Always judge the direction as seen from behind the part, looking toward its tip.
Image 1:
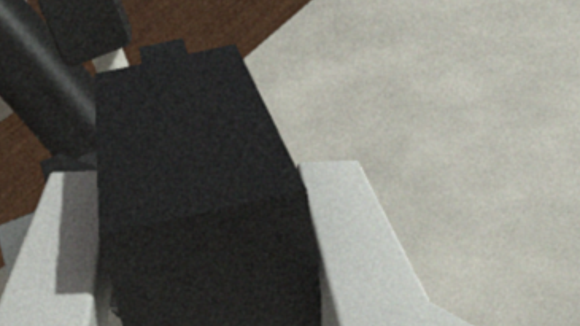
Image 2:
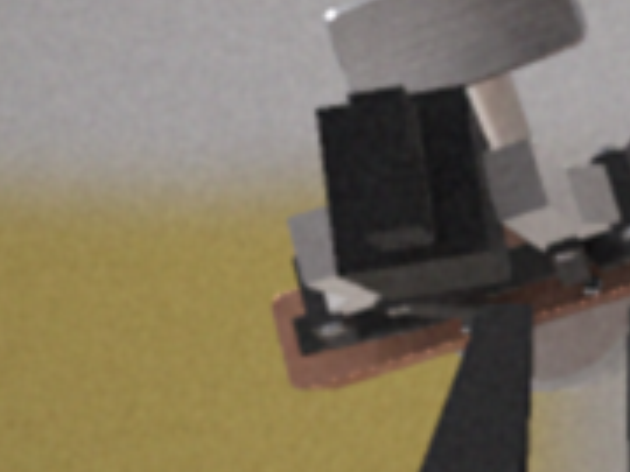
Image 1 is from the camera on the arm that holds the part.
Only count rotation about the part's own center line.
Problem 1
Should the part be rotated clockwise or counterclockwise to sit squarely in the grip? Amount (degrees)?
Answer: clockwise, 7.7°
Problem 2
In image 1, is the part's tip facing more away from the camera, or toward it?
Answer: away
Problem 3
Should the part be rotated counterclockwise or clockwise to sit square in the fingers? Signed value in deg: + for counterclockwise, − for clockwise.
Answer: -7.7
